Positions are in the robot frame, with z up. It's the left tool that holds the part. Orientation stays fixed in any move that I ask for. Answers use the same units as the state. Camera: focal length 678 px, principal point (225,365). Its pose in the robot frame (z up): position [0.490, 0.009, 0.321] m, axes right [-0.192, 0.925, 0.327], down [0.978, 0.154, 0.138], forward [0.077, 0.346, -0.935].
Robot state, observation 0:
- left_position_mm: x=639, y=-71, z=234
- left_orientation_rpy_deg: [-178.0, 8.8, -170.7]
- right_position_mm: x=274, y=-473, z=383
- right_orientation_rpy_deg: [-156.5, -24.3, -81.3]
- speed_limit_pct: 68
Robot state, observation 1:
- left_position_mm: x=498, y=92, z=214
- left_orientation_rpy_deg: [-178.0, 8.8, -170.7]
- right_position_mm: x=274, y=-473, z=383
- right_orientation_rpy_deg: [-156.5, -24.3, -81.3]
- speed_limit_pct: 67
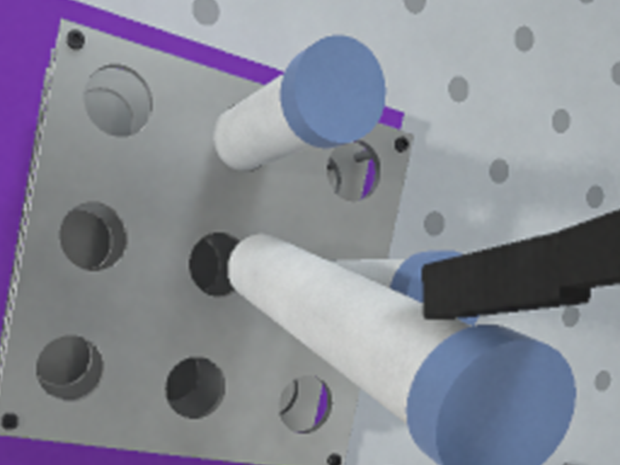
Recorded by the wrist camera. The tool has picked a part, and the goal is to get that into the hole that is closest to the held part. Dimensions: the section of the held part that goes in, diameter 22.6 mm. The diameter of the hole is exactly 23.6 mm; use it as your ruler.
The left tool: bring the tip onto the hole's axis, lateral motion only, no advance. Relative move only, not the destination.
x=1, y=-7, z=0
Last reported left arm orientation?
[-178.0, 8.8, -170.7]
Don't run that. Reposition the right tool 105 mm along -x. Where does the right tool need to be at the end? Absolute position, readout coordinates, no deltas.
x=169, y=-473, z=383
